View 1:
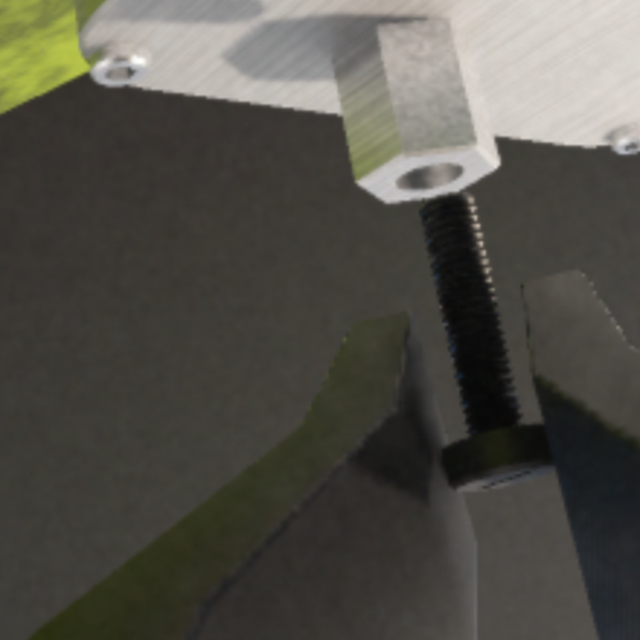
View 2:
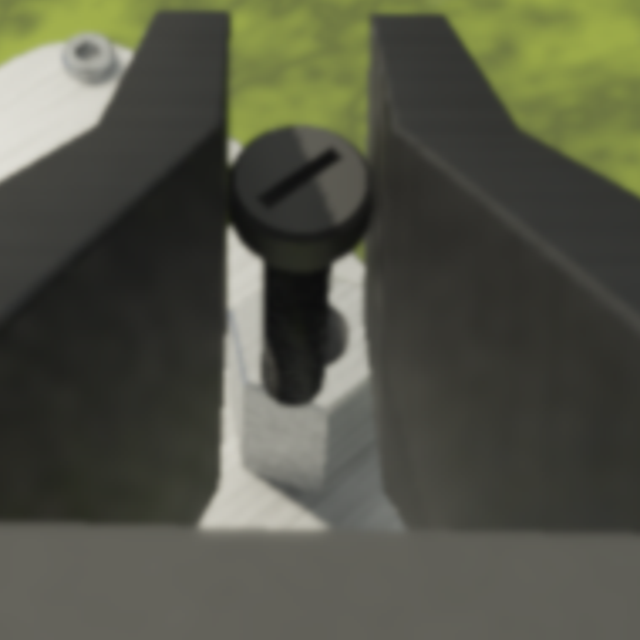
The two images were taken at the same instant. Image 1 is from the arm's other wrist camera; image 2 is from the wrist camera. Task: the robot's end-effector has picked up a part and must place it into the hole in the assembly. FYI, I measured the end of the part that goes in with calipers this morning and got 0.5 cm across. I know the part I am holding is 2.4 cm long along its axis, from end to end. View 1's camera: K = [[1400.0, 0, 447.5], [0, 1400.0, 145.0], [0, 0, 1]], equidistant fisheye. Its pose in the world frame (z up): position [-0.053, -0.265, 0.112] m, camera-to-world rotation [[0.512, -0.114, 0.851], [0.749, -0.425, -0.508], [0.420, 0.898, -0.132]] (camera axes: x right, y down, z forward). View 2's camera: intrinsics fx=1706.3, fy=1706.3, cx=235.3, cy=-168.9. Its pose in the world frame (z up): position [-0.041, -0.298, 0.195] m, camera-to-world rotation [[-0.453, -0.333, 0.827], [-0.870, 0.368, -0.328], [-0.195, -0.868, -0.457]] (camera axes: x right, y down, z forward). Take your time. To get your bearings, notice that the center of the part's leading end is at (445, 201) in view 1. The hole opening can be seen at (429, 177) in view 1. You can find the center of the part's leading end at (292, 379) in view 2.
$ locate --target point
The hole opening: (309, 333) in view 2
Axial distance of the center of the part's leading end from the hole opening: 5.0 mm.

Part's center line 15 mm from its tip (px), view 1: (482, 369)
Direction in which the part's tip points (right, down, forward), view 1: [-0.20, -0.91, 0.35]
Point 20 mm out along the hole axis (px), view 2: (317, 179)
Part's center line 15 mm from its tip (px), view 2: (297, 262)
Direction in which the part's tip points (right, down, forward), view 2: [0.00, 0.75, 0.66]
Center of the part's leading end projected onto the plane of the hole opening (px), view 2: (291, 414)
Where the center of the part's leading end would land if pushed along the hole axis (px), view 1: (433, 148)
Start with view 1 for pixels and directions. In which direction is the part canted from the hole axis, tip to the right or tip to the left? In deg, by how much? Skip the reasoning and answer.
0°
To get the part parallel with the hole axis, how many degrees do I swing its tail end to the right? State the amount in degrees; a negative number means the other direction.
0
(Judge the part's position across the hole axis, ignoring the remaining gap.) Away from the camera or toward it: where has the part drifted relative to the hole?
Toward it
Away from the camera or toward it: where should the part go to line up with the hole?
Away from it
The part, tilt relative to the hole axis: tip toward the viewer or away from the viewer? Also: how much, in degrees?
0°
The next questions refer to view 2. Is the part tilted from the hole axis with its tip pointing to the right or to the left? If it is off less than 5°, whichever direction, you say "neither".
neither
